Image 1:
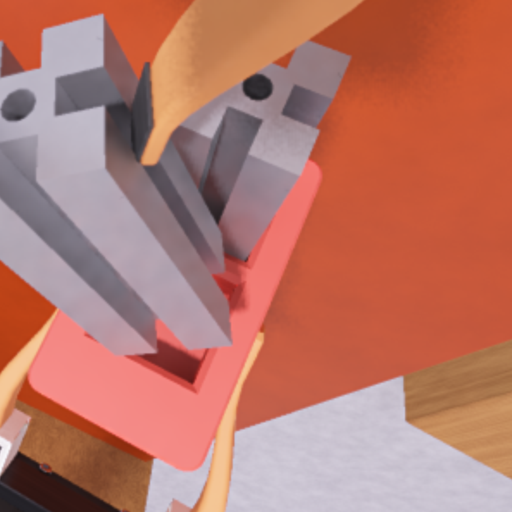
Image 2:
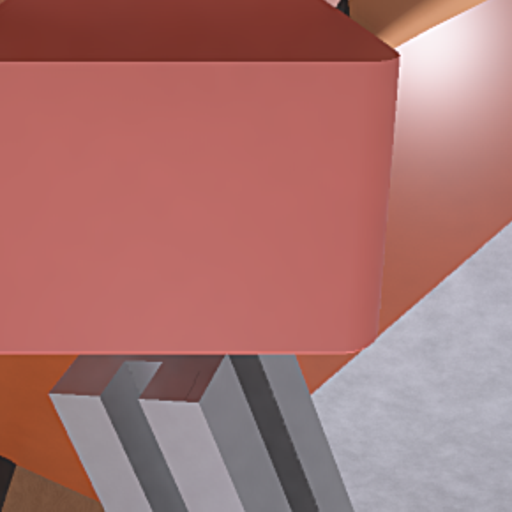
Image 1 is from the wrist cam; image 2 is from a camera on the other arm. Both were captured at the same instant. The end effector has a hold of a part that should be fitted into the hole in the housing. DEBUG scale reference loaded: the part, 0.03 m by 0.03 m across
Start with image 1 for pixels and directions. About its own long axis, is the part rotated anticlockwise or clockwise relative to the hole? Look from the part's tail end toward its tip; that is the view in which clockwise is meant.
Anticlockwise
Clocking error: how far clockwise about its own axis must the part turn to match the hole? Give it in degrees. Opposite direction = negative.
29
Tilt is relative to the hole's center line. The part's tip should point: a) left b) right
a
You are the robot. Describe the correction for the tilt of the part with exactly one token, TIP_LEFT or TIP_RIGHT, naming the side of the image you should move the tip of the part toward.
TIP_LEFT
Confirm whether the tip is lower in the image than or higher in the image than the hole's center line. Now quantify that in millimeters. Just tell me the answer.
0.0 mm
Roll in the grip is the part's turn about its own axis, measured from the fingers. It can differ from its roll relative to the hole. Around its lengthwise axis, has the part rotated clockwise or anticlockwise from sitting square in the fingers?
Clockwise
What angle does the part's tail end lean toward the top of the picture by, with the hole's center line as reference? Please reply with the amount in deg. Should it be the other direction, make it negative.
10
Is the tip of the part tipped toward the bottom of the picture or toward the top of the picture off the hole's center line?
Down
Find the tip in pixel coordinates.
(169, 293)
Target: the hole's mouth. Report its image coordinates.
(165, 307)
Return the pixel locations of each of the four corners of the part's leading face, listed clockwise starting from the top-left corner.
(113, 248), (221, 233), (233, 345), (115, 356)
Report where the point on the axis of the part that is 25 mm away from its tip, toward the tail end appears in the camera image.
(140, 257)
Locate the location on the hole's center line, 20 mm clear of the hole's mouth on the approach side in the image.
(169, 294)
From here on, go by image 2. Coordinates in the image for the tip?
(161, 335)
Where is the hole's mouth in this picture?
(160, 224)
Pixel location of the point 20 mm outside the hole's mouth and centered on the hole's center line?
(160, 329)
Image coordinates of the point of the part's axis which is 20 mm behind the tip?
(200, 426)
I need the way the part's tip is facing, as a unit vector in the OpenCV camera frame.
[-0.35, -0.90, -0.24]
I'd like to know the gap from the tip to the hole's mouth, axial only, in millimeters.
21.1
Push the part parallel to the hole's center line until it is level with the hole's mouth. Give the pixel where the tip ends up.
(160, 224)
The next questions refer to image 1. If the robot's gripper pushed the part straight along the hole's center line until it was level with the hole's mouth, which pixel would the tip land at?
(165, 307)
